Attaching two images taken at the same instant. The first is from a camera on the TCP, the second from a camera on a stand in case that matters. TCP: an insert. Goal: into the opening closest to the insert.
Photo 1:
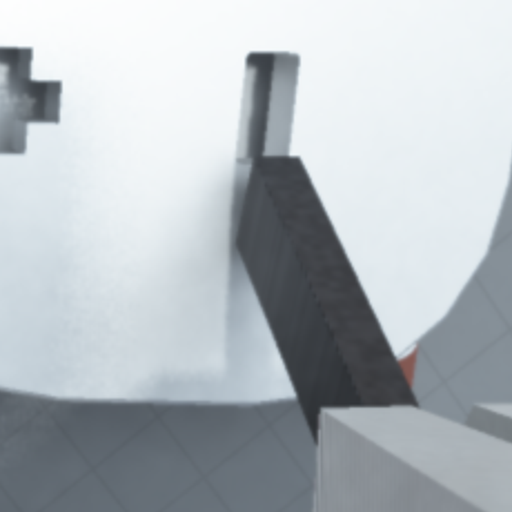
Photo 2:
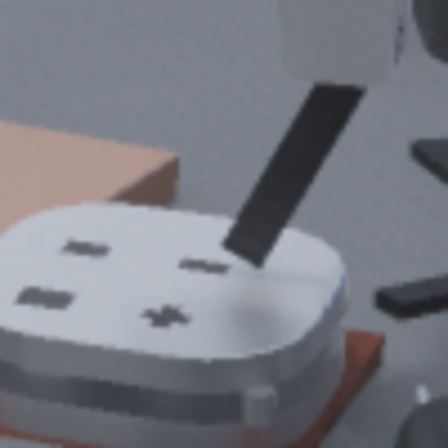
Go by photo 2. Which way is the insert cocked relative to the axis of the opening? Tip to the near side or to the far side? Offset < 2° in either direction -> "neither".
Far side
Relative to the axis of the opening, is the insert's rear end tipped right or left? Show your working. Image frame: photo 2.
Tip at (242, 253)
30 mm back along its center line: (321, 119)
If it were straight, that would be at (244, 94)
The difference has a component of 77.1 px right
At about 5.95 px/mm, that's 77.1 / 5.95 = 13.0 mm
Its rear end leans asin(13.0 / 30) = 26° that way, so its tip points left
Answer: Right
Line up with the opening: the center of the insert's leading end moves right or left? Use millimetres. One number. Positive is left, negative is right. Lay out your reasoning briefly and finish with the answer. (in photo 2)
Tip at (242, 253), opening at (204, 266)
Gap along the axis ≈ 3.6 mm
Pushed straight in, it lands at (242, 272)
Its miss has a component of 38.1 px right
Scale that way ≈ 5.79 px/mm
Offset = 38.1 / 5.79 = 6.6 mm
Answer: 6.6
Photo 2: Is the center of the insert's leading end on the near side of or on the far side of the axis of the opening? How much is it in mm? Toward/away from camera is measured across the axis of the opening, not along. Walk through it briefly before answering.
Photo 2: tip at (242, 253), opening at (204, 266)
Photo 1: tip at (267, 201), opening at (267, 108)
Let g be the gap along the axis, d the offset away from photo 2's camera, and s the offset to the right in photo 2
s ≈ 6.6 mm
In photo 2 it looks 2.2 mm out along the axis: 0.9 g + 0.43 d = 2.2
In photo 1 it looks 1.7 mm out along the axis: 0.29 g + 0.87 d + 0.4 s = 1.7
Solving: g = 3.5 mm, d = -2.3 mm
Answer: Near side, 2.3 mm
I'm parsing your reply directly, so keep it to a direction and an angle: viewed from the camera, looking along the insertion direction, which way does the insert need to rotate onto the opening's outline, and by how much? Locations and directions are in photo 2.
clockwise 3°
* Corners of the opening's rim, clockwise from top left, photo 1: (246, 50), (301, 52), (288, 165), (233, 163)
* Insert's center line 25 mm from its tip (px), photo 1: (352, 396)
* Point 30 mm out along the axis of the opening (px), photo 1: (405, 132)
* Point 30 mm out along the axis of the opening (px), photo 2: (205, 108)
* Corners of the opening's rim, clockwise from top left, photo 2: (183, 257), (232, 264), (224, 275), (176, 268)
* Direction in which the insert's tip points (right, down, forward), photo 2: [-0.38, 0.77, 0.52]
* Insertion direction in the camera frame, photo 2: [0.04, 0.91, 0.41]
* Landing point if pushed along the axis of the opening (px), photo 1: (254, 196)
